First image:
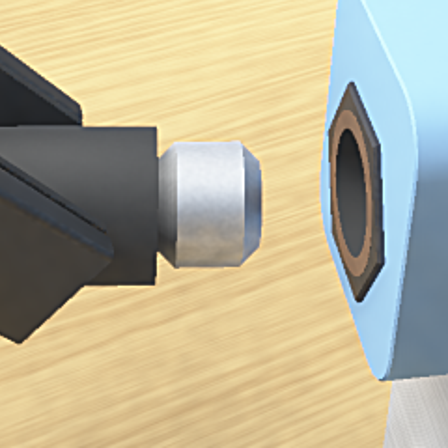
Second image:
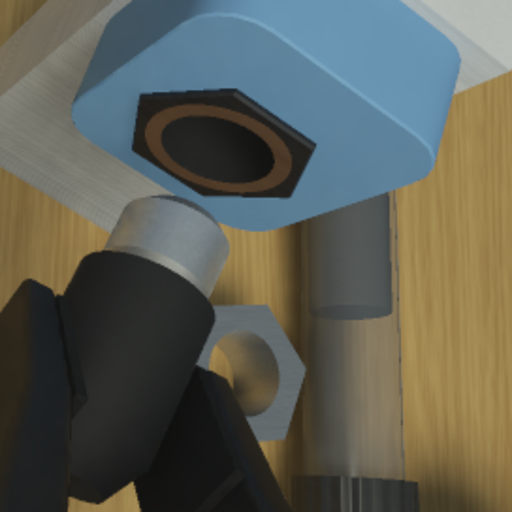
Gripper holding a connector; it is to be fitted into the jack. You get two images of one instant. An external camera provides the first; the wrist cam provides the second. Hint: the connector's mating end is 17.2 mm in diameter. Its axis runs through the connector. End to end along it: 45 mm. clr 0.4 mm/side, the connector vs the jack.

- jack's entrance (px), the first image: [350, 192]
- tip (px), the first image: [258, 203]
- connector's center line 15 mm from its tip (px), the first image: [148, 204]
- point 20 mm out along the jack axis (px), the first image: [208, 203]
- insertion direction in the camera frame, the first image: [0.96, -0.04, 0.27]
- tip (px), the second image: [181, 219]
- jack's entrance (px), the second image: [216, 150]
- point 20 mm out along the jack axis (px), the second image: [177, 260]
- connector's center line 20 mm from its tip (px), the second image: [129, 327]
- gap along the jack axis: 12.9 mm
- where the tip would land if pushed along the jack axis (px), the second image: [206, 150]
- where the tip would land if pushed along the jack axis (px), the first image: [348, 196]
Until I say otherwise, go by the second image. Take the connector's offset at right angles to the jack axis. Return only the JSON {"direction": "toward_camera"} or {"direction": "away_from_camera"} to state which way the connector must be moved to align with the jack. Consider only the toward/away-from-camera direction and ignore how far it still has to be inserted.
{"direction": "toward_camera"}
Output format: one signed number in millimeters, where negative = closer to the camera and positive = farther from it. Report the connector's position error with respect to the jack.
0.8
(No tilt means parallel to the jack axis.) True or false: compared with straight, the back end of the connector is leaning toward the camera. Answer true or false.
true
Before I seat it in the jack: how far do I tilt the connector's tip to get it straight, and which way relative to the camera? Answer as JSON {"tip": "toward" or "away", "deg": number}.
{"tip": "toward", "deg": 2.6}
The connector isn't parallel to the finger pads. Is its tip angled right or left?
right
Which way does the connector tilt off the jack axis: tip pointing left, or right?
right
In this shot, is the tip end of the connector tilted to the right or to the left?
It's tilted to the right.
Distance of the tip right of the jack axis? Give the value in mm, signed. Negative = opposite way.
-1.4
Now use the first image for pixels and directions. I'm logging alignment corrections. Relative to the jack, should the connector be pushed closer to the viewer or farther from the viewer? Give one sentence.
It should be pushed closer to the viewer.
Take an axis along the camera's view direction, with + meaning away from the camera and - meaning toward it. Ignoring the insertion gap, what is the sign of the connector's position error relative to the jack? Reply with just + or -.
+
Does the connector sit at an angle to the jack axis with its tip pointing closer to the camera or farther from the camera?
closer
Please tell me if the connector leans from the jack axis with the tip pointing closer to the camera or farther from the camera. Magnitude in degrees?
4.6 degrees closer
